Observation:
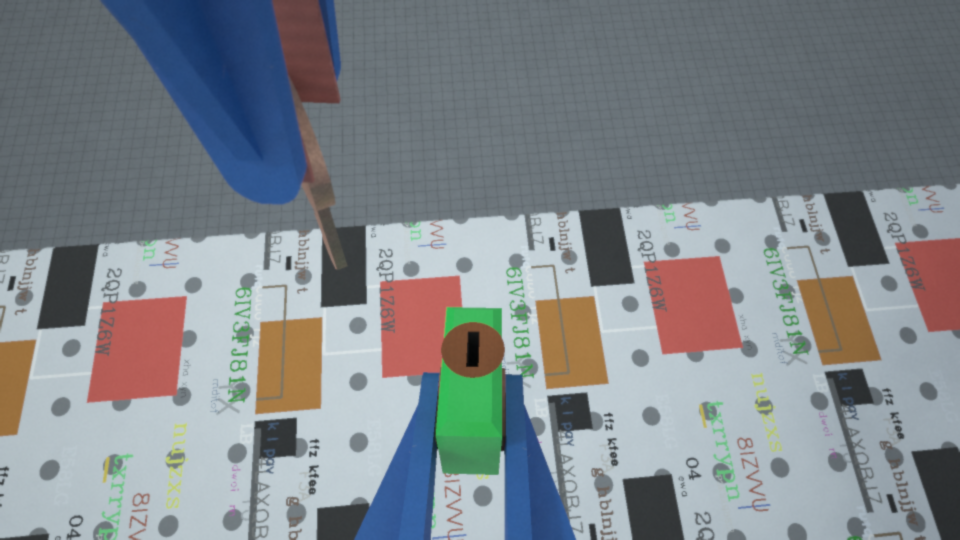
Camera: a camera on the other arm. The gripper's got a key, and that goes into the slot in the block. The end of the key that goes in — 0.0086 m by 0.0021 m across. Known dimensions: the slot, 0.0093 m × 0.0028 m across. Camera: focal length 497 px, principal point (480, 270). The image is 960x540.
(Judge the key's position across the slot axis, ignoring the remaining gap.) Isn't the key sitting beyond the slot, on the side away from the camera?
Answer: Yes
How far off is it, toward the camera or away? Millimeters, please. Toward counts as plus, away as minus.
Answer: -13.4 mm
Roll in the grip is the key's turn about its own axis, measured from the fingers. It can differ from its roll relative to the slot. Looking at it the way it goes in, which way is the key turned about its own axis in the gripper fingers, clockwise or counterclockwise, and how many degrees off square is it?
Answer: 30° counterclockwise
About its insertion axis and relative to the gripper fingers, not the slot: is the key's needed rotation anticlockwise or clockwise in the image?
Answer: clockwise
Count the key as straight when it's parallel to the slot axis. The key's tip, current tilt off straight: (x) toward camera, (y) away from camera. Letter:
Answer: y
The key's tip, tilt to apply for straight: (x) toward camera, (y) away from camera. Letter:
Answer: x
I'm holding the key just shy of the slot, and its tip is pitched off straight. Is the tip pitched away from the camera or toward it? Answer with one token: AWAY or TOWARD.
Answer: AWAY
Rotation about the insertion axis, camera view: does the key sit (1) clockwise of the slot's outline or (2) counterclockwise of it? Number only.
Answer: 2
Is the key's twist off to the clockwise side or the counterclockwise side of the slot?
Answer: counterclockwise
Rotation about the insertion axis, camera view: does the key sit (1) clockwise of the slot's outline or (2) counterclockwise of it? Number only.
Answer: 2
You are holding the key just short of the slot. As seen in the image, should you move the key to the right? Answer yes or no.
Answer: Yes
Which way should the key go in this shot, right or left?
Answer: It should go right.
